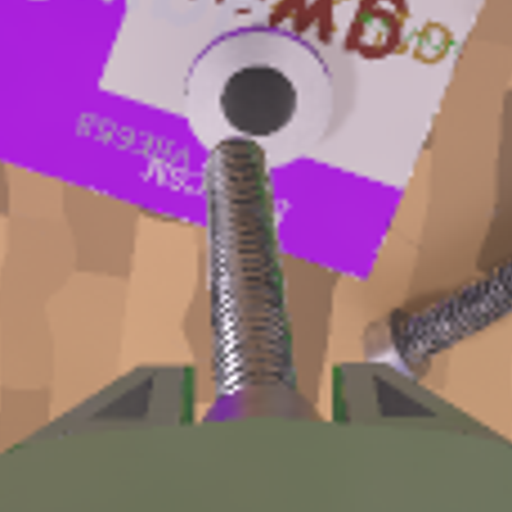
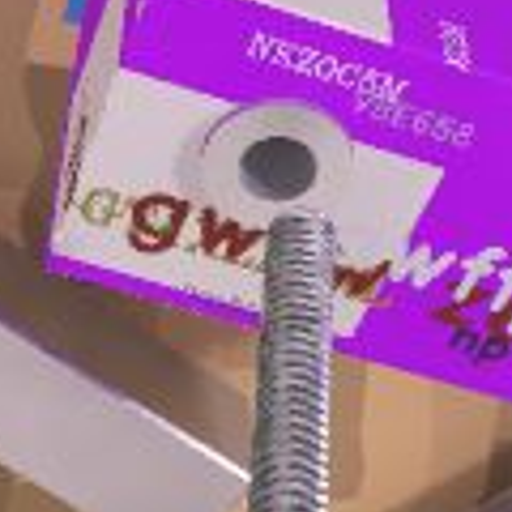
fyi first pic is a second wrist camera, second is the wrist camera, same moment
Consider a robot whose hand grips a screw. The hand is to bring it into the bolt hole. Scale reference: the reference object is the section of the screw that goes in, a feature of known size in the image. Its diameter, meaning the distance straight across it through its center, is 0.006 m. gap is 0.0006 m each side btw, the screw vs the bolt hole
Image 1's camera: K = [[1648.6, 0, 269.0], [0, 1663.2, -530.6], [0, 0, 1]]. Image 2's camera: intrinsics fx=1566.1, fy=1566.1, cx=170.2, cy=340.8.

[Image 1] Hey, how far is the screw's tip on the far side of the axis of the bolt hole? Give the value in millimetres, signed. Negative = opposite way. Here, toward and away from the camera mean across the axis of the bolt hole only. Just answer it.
0.5
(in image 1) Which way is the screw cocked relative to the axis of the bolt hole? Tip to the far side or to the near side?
Far side
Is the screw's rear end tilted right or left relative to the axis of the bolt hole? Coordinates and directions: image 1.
Right
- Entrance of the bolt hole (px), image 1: x=258, y=100
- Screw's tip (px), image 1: x=237, y=166
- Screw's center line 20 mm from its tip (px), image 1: x=248, y=296
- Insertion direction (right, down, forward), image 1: [-0.01, -0.18, 0.98]
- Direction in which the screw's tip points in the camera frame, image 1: [-0.06, -0.08, 0.99]
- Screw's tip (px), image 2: x=301, y=230
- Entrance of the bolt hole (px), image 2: x=277, y=169
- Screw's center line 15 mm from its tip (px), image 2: x=294, y=359
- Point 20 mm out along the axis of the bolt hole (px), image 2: x=280, y=312
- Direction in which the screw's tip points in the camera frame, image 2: [0.09, -0.74, 0.67]
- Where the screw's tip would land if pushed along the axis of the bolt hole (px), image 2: x=298, y=165
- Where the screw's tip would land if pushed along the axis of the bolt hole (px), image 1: x=238, y=105
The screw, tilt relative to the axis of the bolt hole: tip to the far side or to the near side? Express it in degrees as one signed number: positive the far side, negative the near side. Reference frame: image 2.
-6
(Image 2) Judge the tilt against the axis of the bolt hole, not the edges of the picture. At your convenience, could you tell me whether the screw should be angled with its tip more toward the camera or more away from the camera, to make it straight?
Away
